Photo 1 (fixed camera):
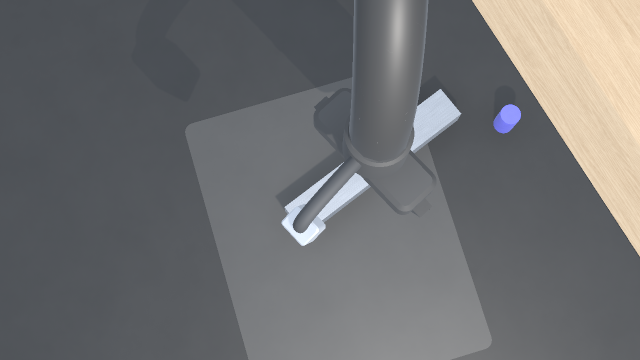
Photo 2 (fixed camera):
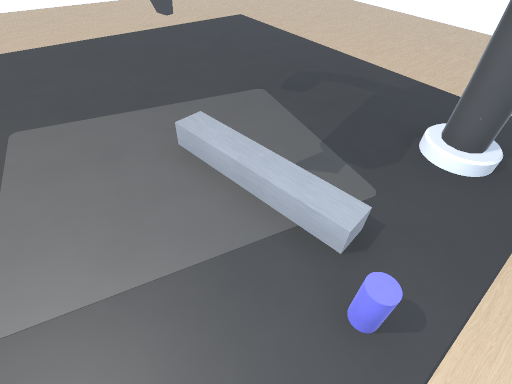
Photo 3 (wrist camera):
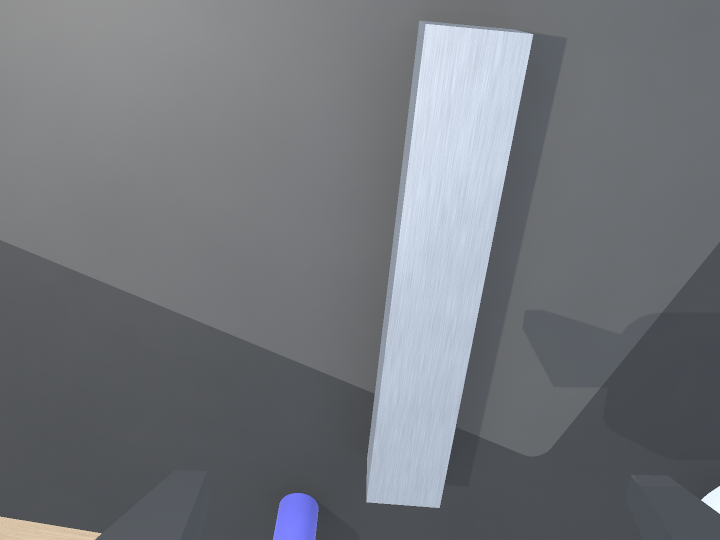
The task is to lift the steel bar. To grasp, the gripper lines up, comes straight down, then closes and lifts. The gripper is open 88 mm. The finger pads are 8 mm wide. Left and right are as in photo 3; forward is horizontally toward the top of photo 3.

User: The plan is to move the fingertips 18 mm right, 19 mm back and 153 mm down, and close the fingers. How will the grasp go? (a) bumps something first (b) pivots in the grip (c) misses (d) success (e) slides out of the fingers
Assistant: b

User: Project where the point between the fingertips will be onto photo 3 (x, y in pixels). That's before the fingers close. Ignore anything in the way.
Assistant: [432, 264]
